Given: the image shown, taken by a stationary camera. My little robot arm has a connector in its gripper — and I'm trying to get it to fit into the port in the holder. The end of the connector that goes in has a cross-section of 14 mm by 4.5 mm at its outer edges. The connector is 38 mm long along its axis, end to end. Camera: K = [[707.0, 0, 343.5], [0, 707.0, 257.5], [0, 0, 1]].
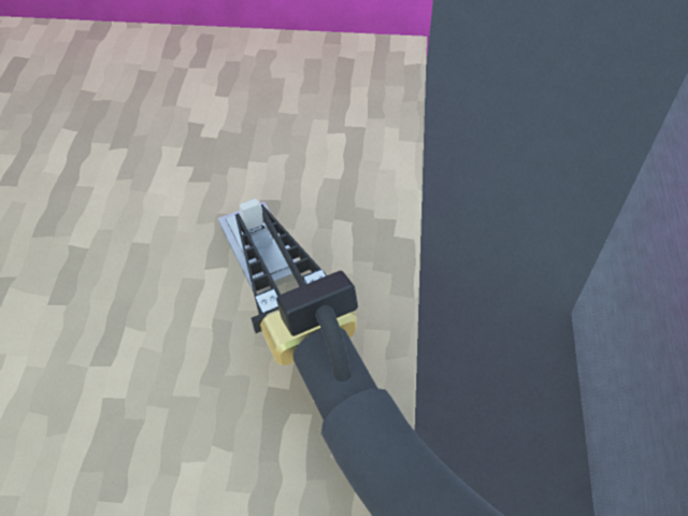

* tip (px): (254, 229)
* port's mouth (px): (256, 228)
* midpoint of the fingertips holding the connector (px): (249, 213)
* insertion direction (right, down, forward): [0.01, 0.58, 0.81]
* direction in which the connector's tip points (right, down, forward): [0.01, 0.58, 0.81]
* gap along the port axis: 0.2 mm
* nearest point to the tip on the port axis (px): (256, 228)
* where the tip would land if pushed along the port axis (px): (254, 229)
